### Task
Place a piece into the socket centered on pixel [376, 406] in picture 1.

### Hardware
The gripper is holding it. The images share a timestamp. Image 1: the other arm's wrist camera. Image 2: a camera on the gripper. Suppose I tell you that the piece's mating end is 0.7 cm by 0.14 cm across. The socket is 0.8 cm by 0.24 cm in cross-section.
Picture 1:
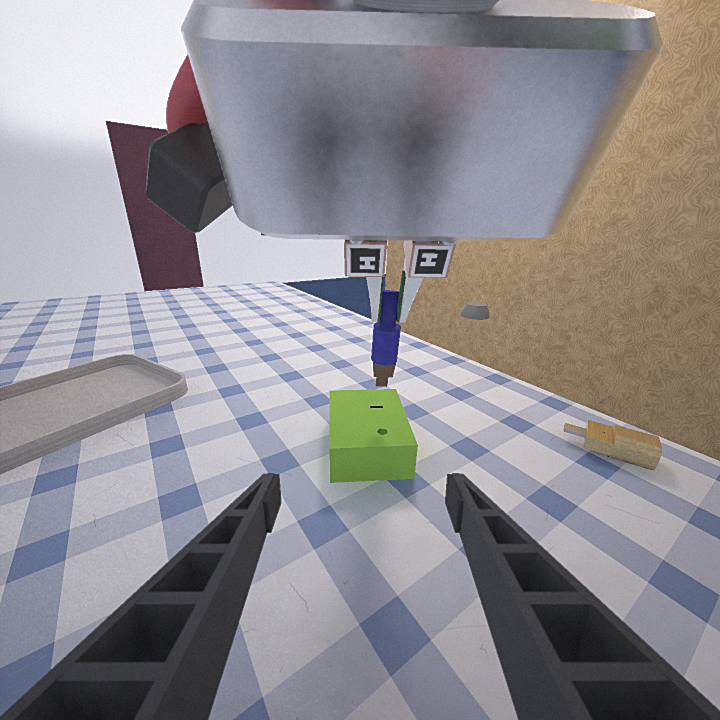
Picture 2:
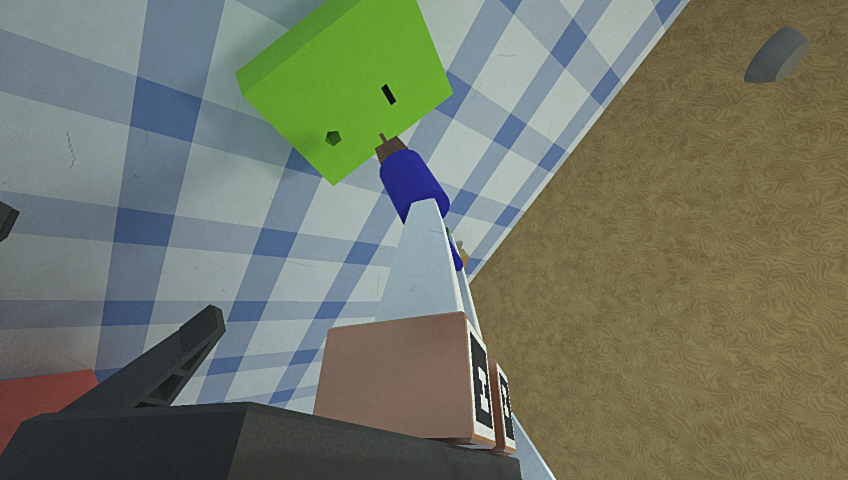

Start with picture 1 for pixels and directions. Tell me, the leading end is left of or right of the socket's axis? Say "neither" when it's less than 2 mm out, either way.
right
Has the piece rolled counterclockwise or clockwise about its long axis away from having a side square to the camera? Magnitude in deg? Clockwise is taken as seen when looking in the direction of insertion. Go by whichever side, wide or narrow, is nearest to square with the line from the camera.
Hard to tell from this view: somewhere between 7° clockwise and 33° counterclockwise. A closer look or another angle would help.
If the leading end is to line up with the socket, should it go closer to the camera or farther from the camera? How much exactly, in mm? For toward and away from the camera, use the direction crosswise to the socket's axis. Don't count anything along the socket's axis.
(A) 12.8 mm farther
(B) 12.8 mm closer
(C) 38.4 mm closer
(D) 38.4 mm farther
A
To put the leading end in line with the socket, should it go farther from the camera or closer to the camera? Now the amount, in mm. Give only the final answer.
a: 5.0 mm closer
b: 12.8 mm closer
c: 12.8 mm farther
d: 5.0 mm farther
c
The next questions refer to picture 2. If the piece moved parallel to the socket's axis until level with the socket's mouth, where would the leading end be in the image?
(363, 116)
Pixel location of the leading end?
(384, 140)
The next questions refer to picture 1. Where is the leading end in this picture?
(381, 385)
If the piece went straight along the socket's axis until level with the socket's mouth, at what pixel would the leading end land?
(379, 417)
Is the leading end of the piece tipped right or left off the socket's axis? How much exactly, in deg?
left, 2°
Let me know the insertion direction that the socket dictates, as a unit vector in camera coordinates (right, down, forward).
[-0.02, 0.92, 0.38]
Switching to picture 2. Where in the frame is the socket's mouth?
(388, 94)
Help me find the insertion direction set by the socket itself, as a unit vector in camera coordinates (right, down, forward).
[-0.45, -0.63, 0.63]
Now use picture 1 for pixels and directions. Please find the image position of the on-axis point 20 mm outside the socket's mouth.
(377, 379)
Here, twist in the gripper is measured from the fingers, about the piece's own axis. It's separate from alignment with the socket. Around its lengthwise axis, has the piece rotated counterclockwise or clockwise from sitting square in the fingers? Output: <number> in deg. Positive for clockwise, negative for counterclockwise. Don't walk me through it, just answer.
0
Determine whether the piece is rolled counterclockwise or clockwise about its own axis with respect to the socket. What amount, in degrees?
clockwise, 5°
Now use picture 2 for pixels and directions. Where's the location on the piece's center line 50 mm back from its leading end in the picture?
(442, 239)
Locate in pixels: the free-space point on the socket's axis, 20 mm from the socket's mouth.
(410, 114)
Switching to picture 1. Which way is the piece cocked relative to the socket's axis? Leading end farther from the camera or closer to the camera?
farther
